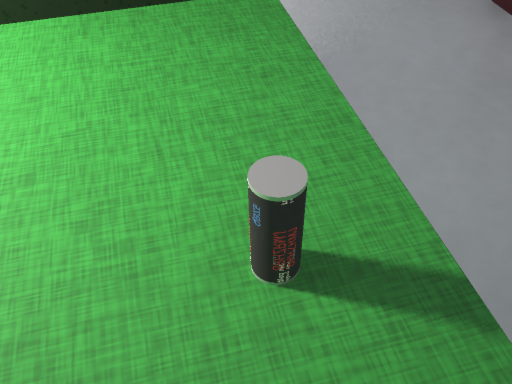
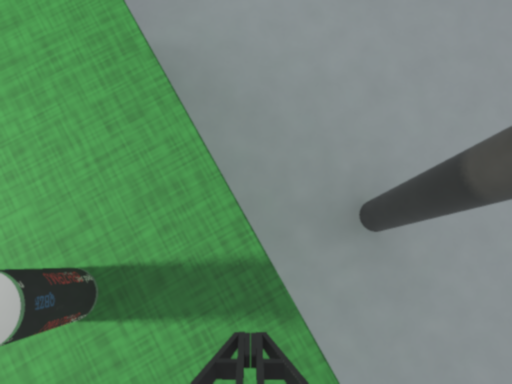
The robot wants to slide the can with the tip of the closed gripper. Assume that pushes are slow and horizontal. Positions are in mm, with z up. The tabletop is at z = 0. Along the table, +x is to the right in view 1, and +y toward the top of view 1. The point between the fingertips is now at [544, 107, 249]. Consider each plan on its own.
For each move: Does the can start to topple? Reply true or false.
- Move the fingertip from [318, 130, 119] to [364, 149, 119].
true
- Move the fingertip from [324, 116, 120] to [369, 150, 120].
true
